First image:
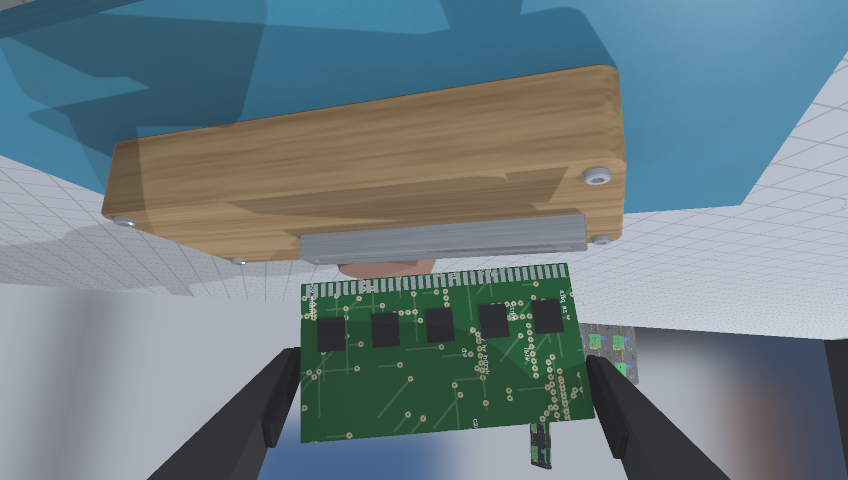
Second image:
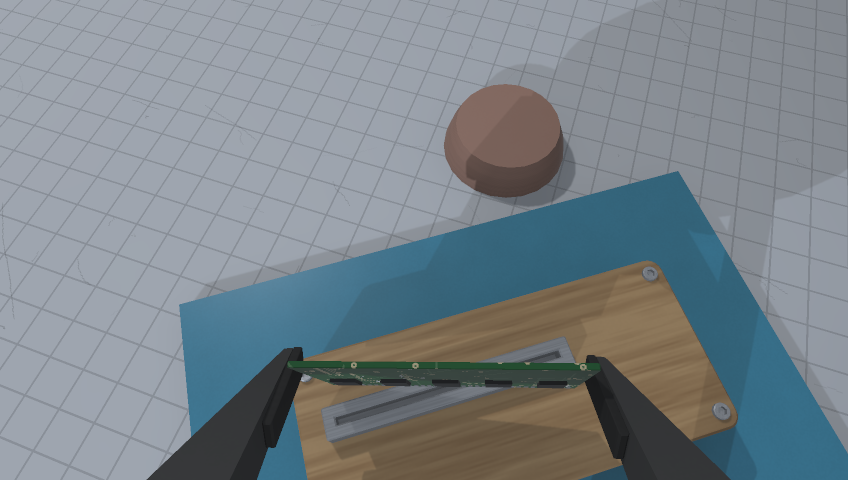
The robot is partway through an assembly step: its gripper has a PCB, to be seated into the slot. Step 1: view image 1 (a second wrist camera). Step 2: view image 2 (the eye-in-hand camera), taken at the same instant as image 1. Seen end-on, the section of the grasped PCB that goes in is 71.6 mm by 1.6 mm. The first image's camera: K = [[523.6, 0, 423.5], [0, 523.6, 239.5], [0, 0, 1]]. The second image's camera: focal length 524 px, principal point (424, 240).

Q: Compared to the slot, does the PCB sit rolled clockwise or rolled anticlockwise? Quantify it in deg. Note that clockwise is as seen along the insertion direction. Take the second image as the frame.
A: Clockwise, 18 deg

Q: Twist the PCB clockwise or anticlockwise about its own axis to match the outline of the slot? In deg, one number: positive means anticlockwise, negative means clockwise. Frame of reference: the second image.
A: 18

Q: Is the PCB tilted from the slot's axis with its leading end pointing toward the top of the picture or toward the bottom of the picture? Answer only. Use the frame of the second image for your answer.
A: Up

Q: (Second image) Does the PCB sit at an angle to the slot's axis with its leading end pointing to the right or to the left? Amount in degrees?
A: Right, 6 deg

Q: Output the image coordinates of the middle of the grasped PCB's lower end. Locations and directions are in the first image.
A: (434, 274)

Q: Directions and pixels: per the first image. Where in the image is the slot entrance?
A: (434, 255)

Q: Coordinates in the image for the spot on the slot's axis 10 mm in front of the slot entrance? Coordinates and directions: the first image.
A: (433, 291)

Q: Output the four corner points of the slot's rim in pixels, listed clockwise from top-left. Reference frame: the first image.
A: (318, 260), (567, 246), (568, 248), (322, 262)

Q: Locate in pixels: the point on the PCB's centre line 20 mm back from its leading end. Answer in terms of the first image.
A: (441, 348)

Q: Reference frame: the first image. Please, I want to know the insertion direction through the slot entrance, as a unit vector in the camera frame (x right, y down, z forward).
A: [0.03, -0.96, 0.27]

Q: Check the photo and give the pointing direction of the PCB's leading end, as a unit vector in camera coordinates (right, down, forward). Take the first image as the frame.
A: [-0.08, -0.93, 0.35]

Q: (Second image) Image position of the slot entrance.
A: (450, 386)

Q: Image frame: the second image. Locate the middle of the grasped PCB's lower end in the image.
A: (451, 383)

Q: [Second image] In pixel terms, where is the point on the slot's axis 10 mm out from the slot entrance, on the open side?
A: (452, 380)

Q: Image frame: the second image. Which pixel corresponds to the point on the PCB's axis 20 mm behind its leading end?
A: (445, 375)

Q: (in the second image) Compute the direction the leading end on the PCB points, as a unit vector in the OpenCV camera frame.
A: [0.12, 0.36, 0.92]

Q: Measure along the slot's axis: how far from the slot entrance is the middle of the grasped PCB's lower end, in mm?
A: 5.3 mm

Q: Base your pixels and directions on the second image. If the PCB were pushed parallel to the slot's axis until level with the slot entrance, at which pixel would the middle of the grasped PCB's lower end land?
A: (450, 387)

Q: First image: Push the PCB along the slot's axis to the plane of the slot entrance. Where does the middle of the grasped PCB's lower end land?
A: (434, 254)

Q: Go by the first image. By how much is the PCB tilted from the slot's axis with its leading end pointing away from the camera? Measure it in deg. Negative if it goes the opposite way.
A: 5

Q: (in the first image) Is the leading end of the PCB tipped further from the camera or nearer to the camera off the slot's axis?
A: Further
